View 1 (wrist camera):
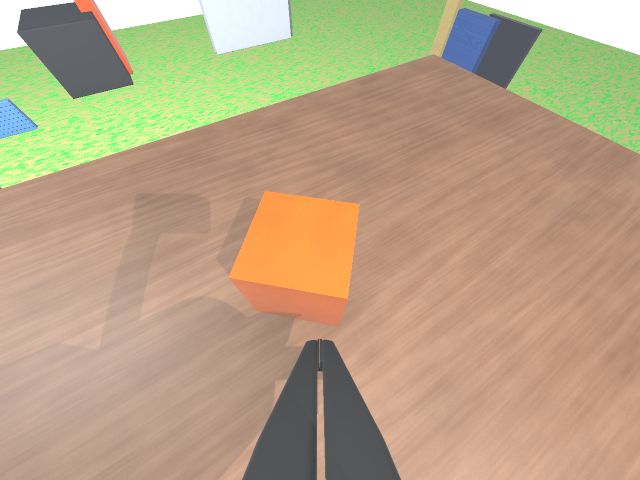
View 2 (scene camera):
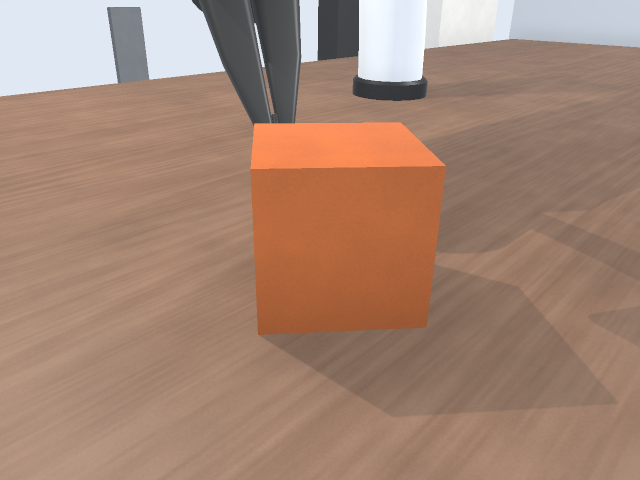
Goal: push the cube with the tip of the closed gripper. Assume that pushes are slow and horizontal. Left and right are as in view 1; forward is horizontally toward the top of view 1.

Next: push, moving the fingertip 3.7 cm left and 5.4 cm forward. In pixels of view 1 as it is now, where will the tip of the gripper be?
(260, 249)

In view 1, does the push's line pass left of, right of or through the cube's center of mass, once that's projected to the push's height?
Left of it

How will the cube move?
It slides, and turns clockwise by about 30° (seen from above).
